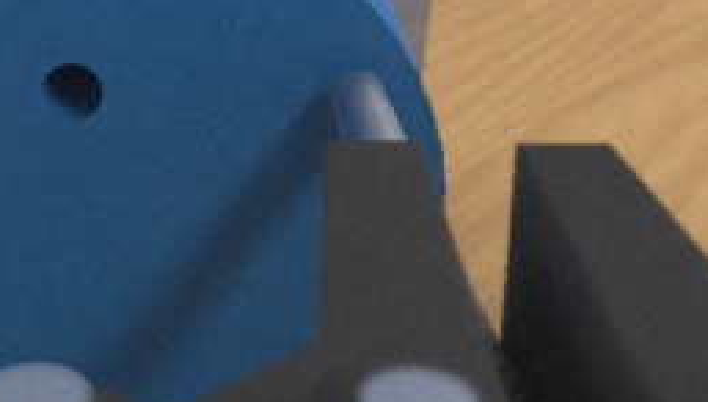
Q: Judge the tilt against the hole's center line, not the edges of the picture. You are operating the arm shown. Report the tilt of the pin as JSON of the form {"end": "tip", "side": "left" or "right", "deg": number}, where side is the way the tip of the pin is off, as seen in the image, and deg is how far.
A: {"end": "tip", "side": "left", "deg": 4.7}
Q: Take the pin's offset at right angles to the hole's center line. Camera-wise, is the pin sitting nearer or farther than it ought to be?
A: nearer
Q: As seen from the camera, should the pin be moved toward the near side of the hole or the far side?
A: far
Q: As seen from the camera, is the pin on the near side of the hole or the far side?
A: near
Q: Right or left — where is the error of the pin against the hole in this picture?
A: Right
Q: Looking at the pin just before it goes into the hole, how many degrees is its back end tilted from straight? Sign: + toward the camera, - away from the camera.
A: -3.4°
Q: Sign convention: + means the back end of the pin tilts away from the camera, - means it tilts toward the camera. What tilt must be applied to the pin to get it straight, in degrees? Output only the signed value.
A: -3.4
